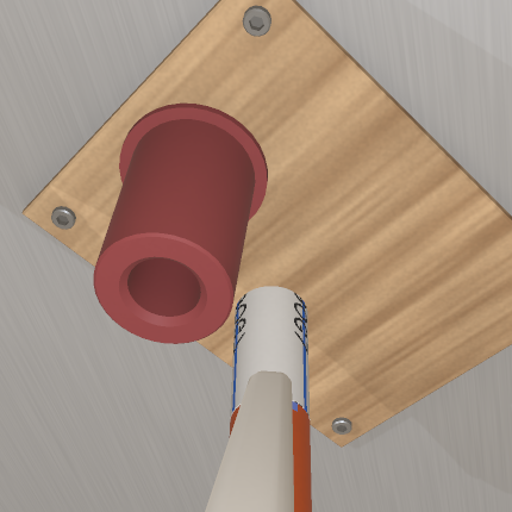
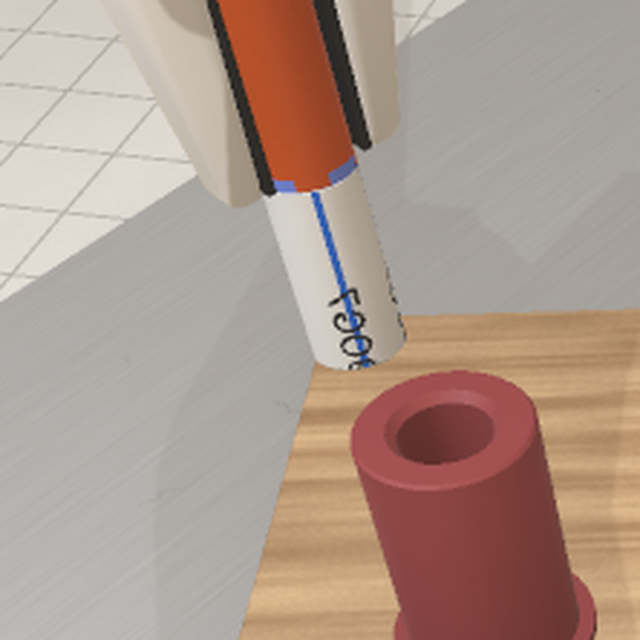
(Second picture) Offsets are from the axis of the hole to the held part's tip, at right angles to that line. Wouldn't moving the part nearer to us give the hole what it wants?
Yes
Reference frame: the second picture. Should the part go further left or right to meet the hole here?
right
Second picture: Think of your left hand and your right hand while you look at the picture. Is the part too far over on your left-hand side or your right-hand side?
It's too far over on the left-hand side.
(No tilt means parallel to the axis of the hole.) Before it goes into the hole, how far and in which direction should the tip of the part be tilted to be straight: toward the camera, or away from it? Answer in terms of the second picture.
5° away from the camera
